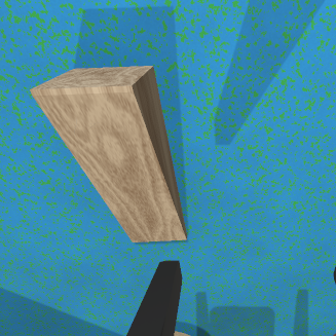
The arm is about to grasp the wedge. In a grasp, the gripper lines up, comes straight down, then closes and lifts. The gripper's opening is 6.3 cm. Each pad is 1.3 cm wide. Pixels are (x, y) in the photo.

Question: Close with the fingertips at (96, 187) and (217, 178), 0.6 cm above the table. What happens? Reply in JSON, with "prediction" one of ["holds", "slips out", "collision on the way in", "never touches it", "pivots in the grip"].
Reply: {"prediction": "holds"}
